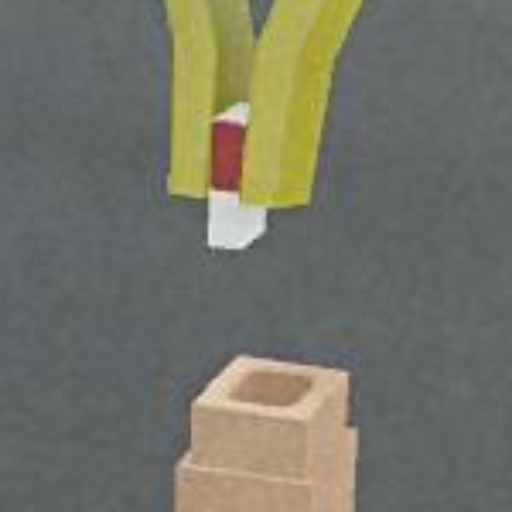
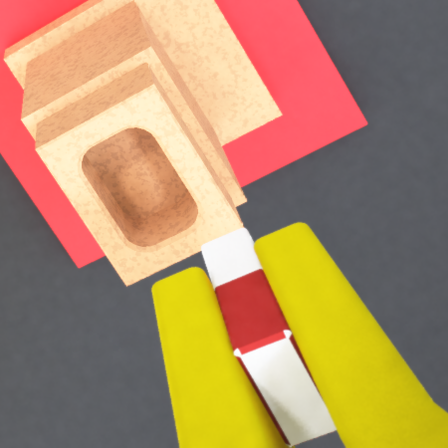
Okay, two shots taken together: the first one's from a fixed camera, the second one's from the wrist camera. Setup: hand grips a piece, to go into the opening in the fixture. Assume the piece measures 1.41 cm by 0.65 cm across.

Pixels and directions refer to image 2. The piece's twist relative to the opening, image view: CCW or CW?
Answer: CW
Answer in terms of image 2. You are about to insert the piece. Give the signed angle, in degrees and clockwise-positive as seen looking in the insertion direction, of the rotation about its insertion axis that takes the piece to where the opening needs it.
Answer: -3.0°
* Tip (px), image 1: (236, 239)
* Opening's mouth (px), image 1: (271, 386)
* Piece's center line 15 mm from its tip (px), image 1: (239, 160)
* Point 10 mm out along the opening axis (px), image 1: (273, 335)
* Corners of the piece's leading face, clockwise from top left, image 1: (211, 246), (234, 228), (261, 233), (238, 250)
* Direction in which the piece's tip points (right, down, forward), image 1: [-0.09, 0.89, 0.46]
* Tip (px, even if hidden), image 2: (244, 276)
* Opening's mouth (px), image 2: (140, 190)
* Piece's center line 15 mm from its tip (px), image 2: (270, 343)
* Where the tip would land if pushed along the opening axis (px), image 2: (212, 193)
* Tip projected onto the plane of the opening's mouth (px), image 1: (231, 369)
